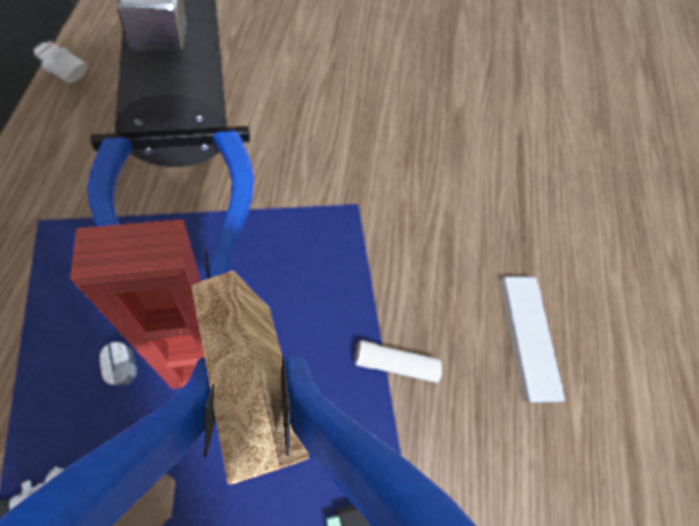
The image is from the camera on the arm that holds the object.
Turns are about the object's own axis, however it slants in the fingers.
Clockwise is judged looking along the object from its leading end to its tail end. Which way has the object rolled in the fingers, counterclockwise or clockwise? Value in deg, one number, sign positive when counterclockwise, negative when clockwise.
-16
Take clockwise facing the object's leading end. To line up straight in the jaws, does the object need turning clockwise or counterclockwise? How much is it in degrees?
counterclockwise, 16 degrees
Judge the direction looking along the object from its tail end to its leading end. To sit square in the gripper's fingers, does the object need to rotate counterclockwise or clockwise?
clockwise
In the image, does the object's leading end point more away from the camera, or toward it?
away
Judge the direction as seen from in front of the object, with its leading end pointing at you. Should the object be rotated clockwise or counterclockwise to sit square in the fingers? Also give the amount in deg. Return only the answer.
counterclockwise, 16 degrees
